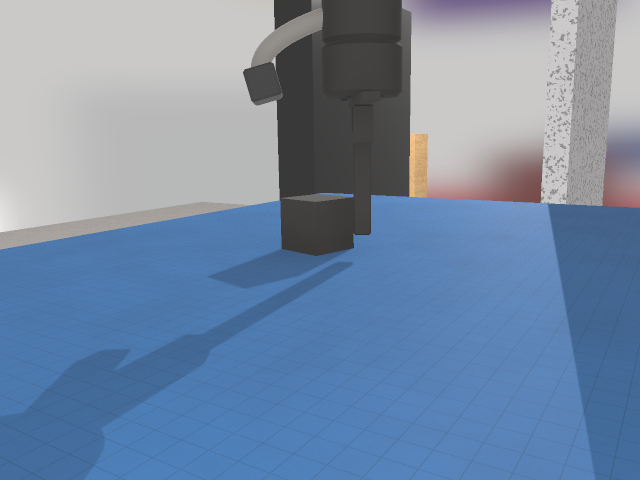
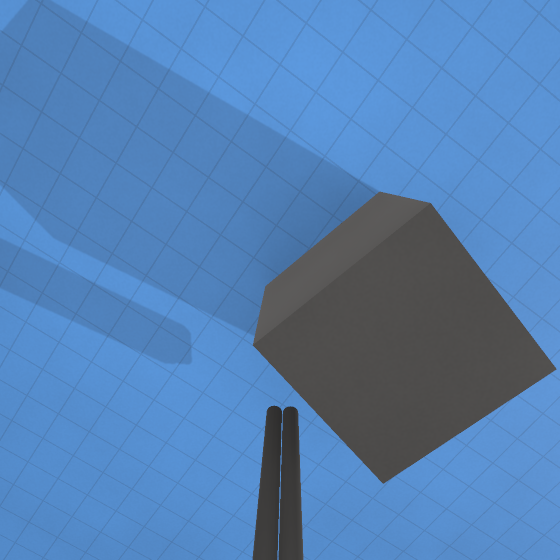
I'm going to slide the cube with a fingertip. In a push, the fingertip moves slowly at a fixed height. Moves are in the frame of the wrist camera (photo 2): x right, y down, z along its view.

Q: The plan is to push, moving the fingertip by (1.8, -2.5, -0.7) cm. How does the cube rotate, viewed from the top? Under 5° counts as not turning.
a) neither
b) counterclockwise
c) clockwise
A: a

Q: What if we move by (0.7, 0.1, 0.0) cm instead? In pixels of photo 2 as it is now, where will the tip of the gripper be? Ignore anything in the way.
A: (307, 427)
